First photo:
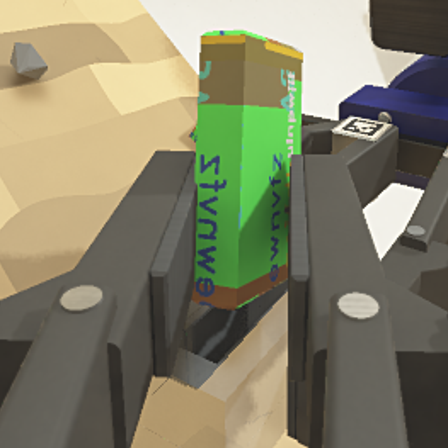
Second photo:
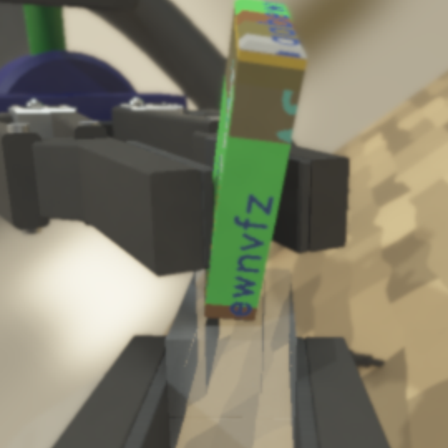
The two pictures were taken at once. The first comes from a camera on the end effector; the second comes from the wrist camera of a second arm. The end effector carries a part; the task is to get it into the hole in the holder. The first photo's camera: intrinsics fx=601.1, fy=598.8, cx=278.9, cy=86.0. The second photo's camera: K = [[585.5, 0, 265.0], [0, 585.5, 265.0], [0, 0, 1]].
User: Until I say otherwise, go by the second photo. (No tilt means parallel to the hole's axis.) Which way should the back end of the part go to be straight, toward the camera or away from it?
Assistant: Away from the camera, by 19°.
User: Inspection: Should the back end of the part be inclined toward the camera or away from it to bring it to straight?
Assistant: The back end should be inclined 19° away from the camera.
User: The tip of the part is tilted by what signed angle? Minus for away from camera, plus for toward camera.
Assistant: -19°
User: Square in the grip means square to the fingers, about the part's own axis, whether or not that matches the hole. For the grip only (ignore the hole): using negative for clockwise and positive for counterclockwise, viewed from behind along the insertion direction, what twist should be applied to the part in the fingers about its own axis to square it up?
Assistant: 23°
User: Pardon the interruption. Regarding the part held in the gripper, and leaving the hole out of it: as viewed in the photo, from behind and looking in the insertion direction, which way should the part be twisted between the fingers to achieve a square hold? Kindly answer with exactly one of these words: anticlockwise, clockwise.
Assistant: anticlockwise
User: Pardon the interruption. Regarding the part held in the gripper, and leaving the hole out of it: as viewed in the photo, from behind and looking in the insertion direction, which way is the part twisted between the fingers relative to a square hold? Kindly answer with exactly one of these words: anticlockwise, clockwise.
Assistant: clockwise
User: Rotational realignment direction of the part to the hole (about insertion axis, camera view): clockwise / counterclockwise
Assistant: clockwise
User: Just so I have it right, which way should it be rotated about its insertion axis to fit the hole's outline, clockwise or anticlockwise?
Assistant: Clockwise
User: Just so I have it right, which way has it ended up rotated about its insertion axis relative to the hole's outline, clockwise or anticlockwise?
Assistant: Anticlockwise
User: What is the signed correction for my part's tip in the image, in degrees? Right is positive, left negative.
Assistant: 8°
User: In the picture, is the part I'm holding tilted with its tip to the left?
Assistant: Yes
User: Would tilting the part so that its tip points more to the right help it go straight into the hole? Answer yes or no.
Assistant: yes
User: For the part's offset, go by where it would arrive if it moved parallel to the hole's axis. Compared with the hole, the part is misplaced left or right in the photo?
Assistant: Left
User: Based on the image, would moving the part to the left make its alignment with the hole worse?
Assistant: Yes
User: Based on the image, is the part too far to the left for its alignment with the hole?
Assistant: Yes
